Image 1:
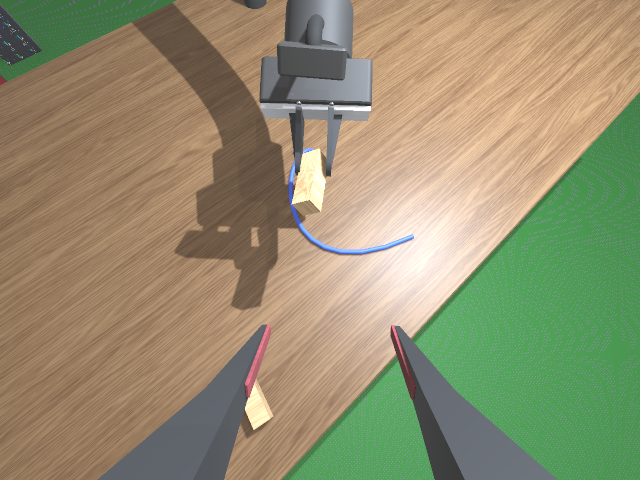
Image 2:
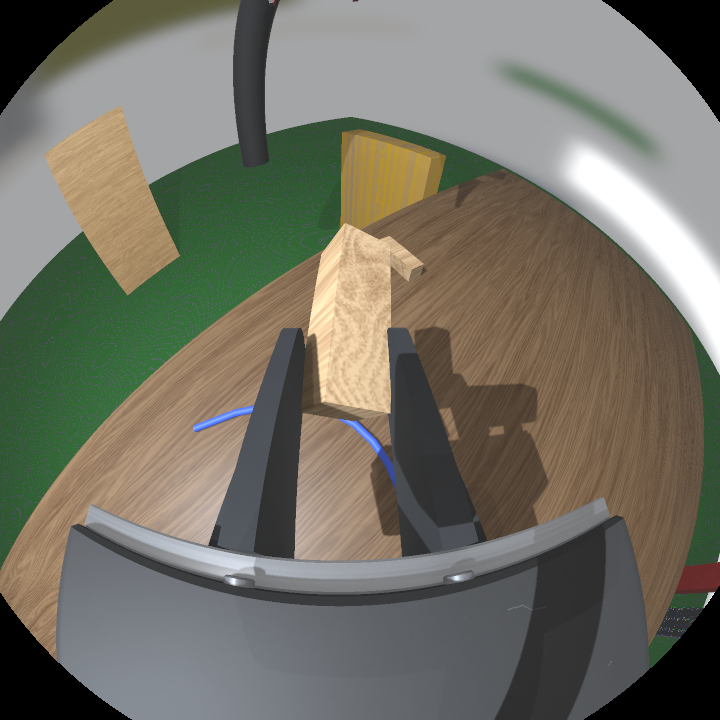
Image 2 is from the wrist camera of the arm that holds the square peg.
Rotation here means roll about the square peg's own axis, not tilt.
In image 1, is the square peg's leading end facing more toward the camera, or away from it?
toward
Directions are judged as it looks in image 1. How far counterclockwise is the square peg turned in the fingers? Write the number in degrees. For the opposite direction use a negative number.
29
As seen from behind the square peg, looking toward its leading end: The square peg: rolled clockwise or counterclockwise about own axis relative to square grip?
clockwise
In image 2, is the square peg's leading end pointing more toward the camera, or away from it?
away
